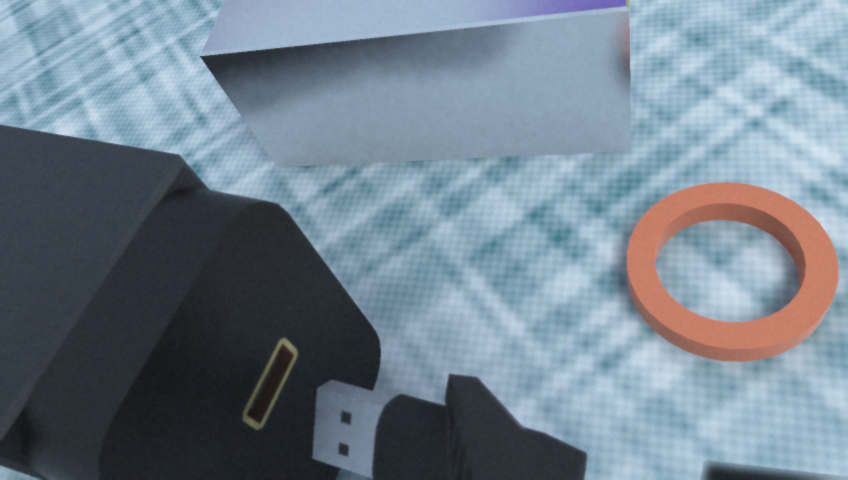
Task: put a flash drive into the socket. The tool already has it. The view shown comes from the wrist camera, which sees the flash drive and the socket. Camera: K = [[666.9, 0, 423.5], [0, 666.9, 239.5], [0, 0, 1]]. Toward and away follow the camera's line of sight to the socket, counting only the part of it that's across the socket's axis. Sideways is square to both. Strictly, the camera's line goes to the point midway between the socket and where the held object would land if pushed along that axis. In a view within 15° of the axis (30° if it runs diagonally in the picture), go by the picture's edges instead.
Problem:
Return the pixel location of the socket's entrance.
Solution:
(271, 383)

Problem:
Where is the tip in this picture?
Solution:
(321, 418)

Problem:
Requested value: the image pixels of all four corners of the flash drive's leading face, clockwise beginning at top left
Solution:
(315, 387), (331, 378), (326, 447), (311, 459)

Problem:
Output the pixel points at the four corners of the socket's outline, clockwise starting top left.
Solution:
(282, 342), (294, 354), (260, 424), (245, 414)

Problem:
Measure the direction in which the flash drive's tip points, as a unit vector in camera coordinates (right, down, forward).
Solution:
[-0.91, -0.16, 0.39]

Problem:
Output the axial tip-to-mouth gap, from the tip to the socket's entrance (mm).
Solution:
8.0 mm

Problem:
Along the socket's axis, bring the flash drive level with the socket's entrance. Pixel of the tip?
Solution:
(280, 404)

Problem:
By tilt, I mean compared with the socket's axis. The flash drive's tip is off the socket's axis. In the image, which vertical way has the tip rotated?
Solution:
Down

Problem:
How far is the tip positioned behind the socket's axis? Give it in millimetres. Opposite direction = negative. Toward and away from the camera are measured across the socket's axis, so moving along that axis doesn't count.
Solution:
4.9

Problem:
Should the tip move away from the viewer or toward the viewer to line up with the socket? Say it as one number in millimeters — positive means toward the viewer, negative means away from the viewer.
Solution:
4.9

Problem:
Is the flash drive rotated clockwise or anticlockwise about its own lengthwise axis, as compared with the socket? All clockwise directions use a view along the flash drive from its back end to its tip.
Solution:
anticlockwise
